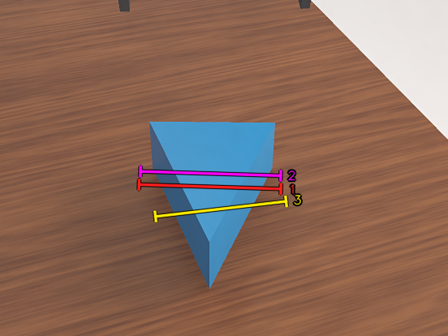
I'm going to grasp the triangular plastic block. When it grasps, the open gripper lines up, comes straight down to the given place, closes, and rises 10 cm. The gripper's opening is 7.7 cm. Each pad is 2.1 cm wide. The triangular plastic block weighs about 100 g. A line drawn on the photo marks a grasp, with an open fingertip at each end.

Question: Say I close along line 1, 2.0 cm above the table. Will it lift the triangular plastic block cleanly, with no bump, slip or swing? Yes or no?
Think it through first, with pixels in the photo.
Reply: Open fingertips: (139, 184) and (280, 188)
Way in: clear.
The fingers overlap it by 1.4 cm from their tips.
Width at the pads: 4.9 cm
Once gripped, the pads press on it about 20° from head-on.
Weight: about 100 g
Center of mass: (211, 181), 0.8 cm horizontally from the middle of where it's gripped
The pads can hold that.
Answer: Yes
